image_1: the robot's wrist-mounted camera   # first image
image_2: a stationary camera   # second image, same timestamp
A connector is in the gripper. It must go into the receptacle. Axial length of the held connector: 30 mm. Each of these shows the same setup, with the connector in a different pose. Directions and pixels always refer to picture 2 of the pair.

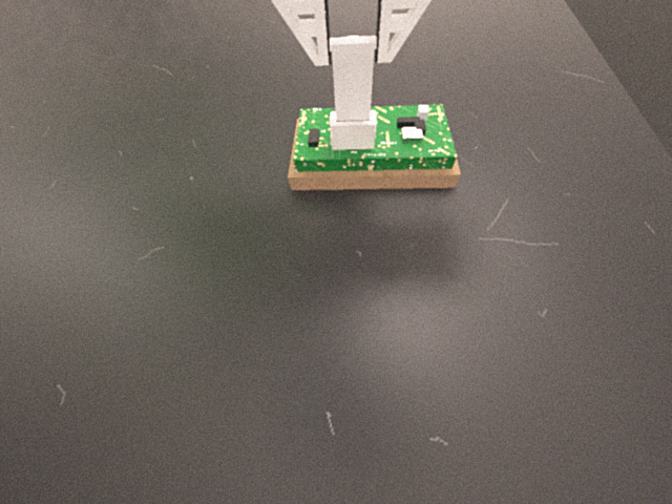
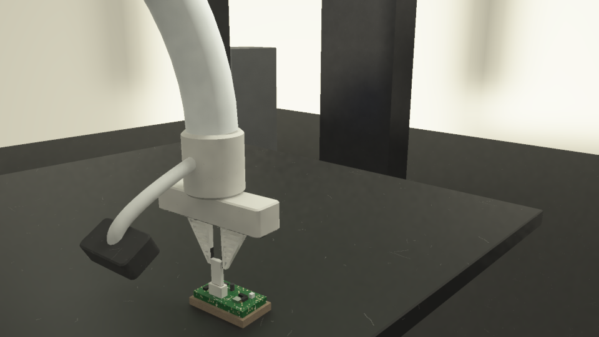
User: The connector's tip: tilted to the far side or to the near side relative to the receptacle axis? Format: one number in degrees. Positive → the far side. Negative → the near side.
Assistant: 0
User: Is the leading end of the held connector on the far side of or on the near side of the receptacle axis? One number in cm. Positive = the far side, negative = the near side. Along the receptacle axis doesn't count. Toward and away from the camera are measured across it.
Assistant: 0.00

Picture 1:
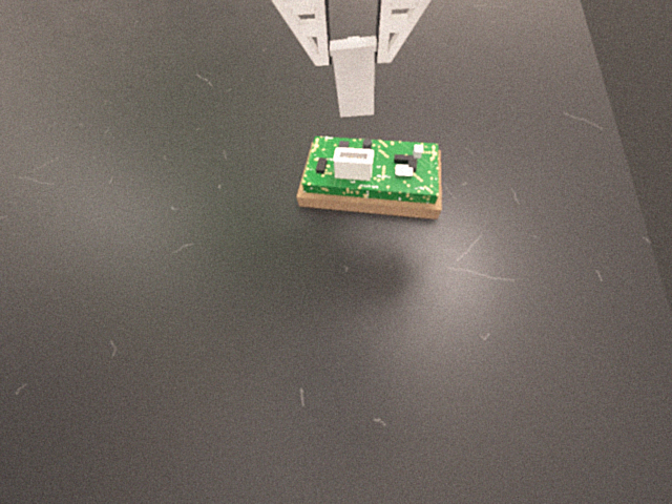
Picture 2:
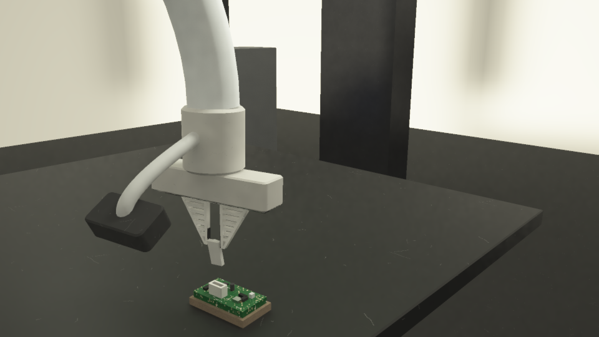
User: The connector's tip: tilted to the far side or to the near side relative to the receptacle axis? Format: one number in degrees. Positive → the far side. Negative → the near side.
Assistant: 4
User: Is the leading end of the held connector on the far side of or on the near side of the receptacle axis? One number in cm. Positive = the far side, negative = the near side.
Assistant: -0.12

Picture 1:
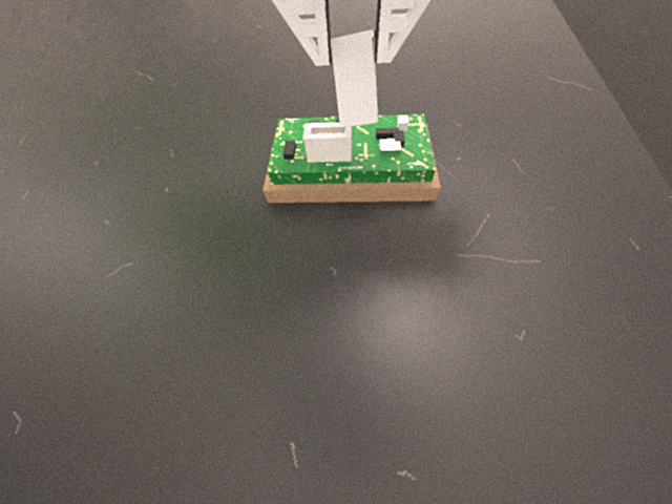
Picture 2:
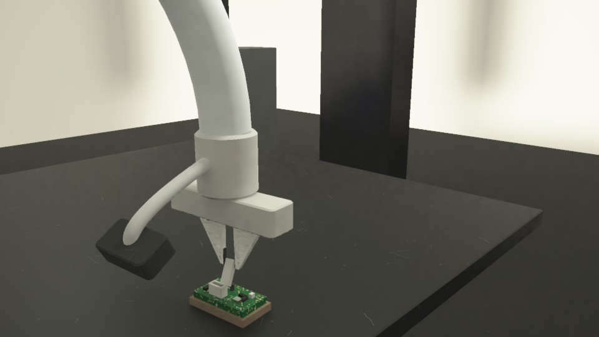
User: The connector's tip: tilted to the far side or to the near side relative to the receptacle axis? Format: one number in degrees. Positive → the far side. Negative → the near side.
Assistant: -25
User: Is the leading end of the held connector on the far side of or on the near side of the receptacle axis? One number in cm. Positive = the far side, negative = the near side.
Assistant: -1.10

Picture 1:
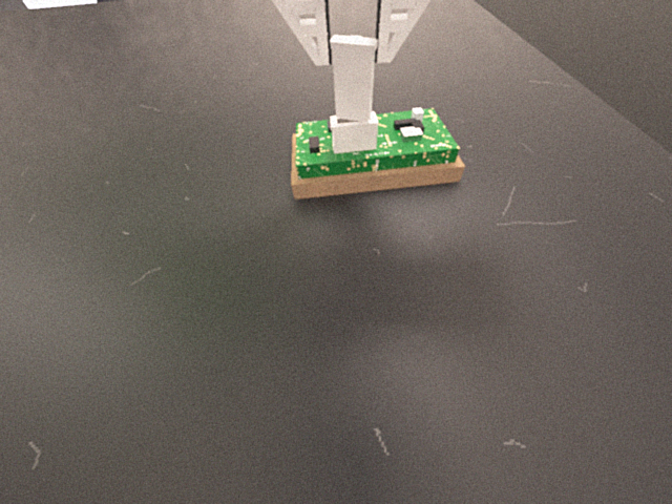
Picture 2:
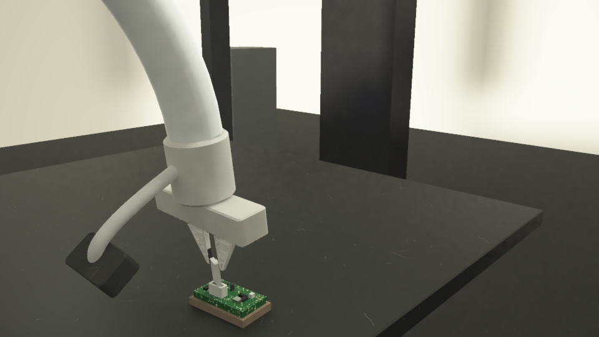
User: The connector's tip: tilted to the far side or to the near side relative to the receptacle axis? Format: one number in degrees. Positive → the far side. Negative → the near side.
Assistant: 5
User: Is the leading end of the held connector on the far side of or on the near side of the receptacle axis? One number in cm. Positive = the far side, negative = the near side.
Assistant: 0.00

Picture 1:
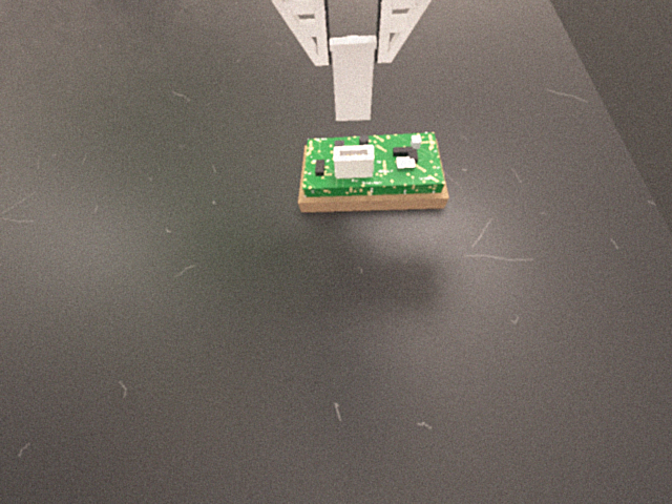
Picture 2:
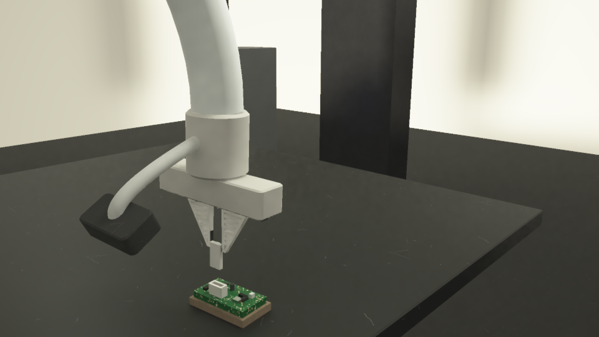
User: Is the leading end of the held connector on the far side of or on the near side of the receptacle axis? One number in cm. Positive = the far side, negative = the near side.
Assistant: -0.13
